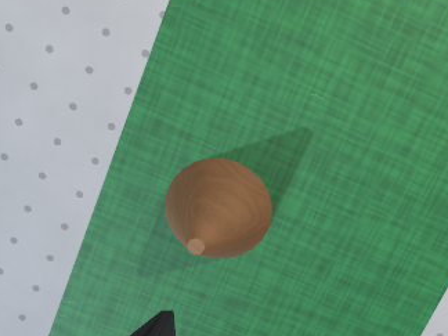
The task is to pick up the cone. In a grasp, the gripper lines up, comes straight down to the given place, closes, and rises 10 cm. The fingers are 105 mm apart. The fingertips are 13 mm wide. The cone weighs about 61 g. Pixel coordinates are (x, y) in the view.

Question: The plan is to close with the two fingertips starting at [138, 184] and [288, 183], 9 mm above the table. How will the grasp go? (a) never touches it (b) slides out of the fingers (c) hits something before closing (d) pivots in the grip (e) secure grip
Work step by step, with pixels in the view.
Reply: Way in: clear.
The fingers overlap it by 29 mm from their tips.
They meet a corner or a slope.
That's too steep for friction to hold.
Answer: b
